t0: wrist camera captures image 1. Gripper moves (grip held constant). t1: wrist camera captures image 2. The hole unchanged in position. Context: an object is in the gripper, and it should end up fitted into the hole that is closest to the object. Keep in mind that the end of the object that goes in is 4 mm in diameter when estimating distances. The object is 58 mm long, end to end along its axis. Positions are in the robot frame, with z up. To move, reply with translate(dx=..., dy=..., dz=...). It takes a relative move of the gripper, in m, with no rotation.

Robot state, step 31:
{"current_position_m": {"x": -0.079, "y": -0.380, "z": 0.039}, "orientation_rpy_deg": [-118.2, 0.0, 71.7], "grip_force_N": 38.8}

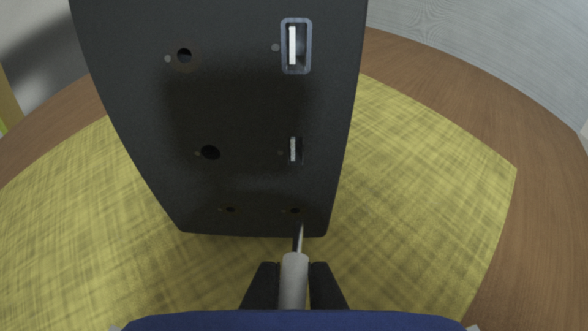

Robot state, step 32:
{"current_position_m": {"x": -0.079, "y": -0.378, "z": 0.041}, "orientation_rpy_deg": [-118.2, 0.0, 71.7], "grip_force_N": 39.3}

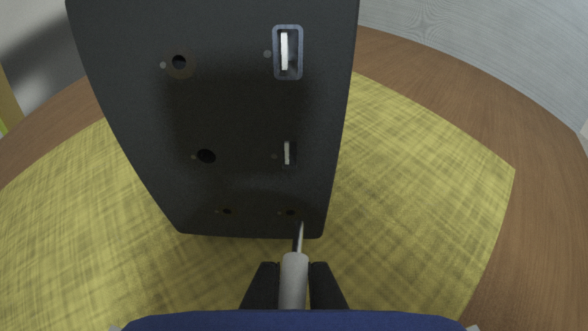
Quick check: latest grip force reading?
39.3 N
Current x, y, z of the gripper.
{"x": -0.079, "y": -0.378, "z": 0.041}
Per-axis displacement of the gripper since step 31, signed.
{"x": 0.000, "y": 0.002, "z": 0.002}
